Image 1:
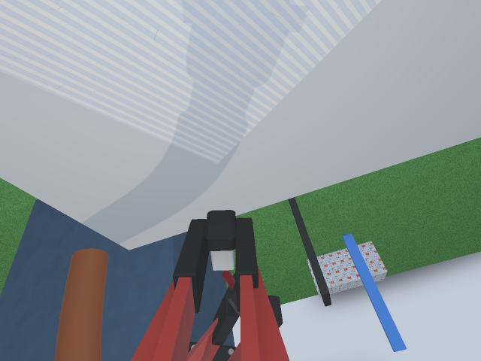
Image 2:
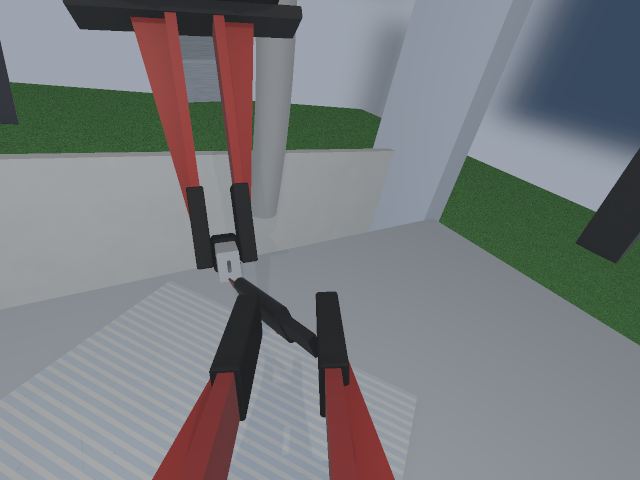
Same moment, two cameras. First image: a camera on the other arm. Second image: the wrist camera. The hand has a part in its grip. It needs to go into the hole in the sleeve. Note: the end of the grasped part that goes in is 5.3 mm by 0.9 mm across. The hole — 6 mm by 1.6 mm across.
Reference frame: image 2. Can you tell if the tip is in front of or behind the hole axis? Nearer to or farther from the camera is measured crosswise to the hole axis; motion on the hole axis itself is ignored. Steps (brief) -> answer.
Image 2: tip at x=231, y=282, hole at x=229, y=266
Image 1: tip at x=224, y=271, hole at x=223, y=257
Let g be the gap along the axis, d the offset away from image 2's camera, and s the offset to the right in image 2
s ≈ -0.9 mm
In image 2 it looks 6.7 mm out along the axis: 0.39 g + 0.92 d + 0.01 s = 6.7
In image 1 it looks 6.6 mm out along the axis: 0.62 g - 0.77 d + 0.19 s = 6.6
Solving: g = 13.1 mm, d = 1.7 mm
So: Behind
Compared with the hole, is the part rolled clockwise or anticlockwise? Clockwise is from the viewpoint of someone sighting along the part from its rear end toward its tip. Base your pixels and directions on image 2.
Anticlockwise
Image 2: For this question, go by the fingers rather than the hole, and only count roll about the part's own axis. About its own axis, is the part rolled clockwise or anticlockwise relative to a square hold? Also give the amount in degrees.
22° anticlockwise
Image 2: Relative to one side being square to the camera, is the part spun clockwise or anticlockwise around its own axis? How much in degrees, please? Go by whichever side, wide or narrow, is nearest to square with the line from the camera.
18° clockwise
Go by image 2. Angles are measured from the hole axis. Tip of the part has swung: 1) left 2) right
1
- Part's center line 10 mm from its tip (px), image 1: x=231, y=281
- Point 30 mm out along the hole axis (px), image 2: x=237, y=296
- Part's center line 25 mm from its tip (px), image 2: x=261, y=305
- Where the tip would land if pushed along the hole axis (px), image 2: x=228, y=270
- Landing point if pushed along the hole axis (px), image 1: x=222, y=254
